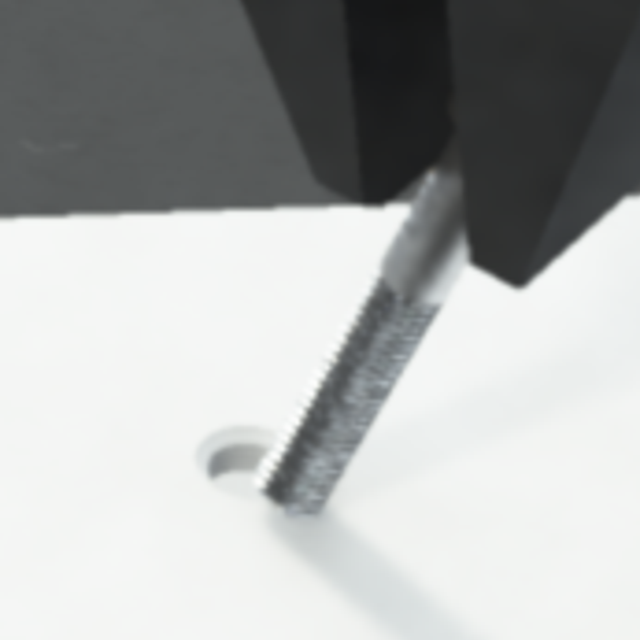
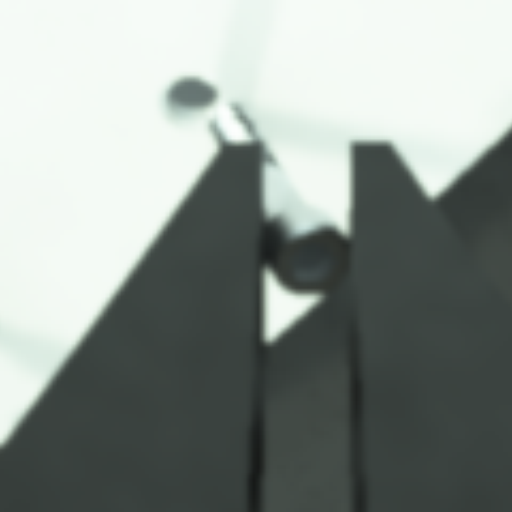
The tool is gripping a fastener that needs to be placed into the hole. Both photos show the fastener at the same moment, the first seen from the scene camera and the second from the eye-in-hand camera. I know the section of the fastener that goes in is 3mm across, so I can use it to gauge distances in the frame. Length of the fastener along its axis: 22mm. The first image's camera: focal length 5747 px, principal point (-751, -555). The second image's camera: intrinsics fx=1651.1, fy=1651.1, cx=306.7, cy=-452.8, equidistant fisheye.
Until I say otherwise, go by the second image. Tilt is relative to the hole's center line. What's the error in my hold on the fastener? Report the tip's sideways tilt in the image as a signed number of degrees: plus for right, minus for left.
-13°
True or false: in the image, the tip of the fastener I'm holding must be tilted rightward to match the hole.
True
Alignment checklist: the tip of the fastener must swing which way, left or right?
right
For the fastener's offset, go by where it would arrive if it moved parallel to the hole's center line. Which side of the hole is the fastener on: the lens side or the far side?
the far side
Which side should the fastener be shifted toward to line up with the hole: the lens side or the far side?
the lens side
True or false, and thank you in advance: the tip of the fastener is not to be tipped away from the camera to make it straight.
True
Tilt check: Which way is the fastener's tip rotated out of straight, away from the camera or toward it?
The tip is rotated 14° away from the camera.
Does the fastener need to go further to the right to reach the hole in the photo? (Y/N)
N
